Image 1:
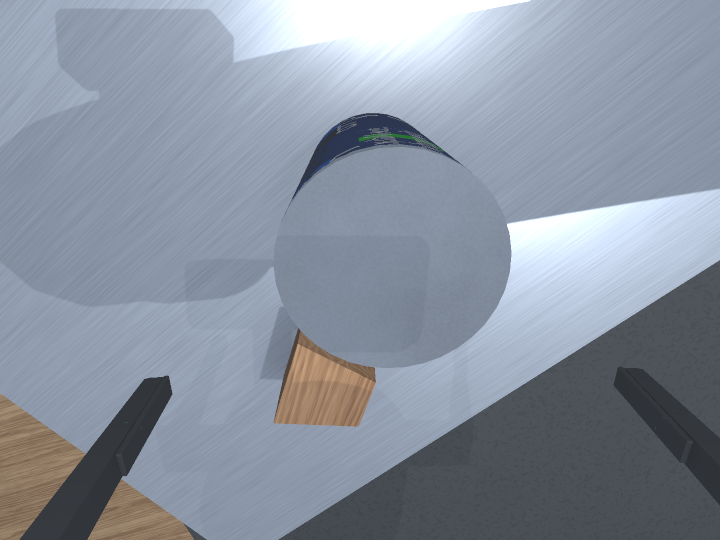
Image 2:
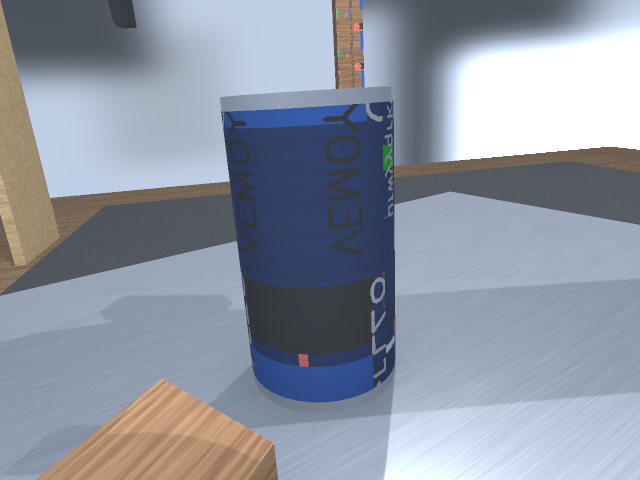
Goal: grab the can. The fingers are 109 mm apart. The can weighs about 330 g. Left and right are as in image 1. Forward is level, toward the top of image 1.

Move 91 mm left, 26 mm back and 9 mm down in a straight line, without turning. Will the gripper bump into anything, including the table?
No
